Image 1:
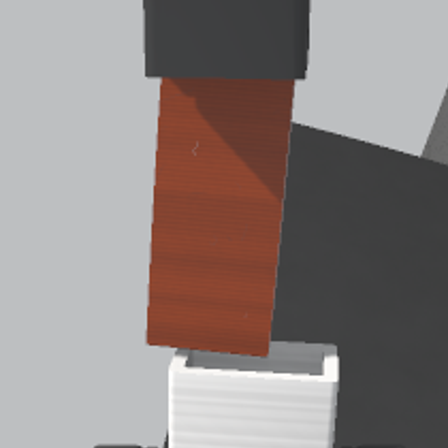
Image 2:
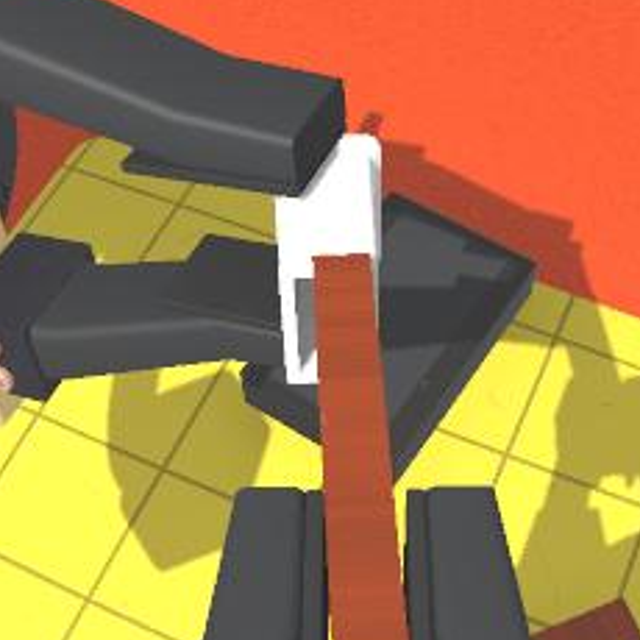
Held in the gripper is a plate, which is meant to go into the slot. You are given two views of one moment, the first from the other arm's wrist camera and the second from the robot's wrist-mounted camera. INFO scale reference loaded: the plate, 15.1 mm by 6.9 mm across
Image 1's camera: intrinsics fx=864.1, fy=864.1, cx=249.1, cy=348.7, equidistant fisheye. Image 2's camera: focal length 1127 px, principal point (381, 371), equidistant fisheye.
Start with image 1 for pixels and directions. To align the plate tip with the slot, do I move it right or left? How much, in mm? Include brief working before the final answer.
Tip at (209, 342), slot at (256, 357)
Gap along the axis ≈ 1.1 mm
Pushed straight in, it lands at (209, 350)
Its miss has a component of 46.7 px left
Scale that way ≈ 7.94 px/mm
Offset = 46.7 / 7.94 = 5.9 mm
Final answer: right, 5.9 mm
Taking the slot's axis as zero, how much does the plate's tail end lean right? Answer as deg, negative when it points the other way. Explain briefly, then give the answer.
Tip at (209, 342)
30 mm back along its center line: (227, 103)
If it were straight, that would be at (214, 103)
The difference has a component of 13.0 px right
At about 8.54 px/mm, that's 13.0 / 8.54 = 1.5 mm
Its tail end leans asin(1.5 / 30) = 3° that way, so its tip points left
Final answer: 3
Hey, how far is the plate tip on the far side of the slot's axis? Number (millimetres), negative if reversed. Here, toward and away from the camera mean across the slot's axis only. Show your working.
Image 1: tip at (209, 342), slot at (256, 357)
Image 2: tip at (342, 298), slot at (330, 327)
Let g be the gap along the axis, d the offset away from image 1's camera, and s the offset to the right in image 1
s ≈ -5.9 mm
In image 1 it looks 1.7 mm out along the axis: 0.92 g + 0.38 d + 0.01 s = 1.7
In image 2 it looks 1.5 mm across the axis (right is positive): 1.0 d + 0.09 s = 1.5
Solving: g = 1.1 mm, d = 2.0 mm
Final answer: 2.0
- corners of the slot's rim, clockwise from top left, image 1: (193, 341), (323, 348), (324, 375), (183, 367)
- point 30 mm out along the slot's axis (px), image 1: (265, 116)
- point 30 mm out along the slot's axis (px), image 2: (335, 519)
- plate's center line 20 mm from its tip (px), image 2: (351, 426)
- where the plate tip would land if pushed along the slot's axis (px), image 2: (341, 292)
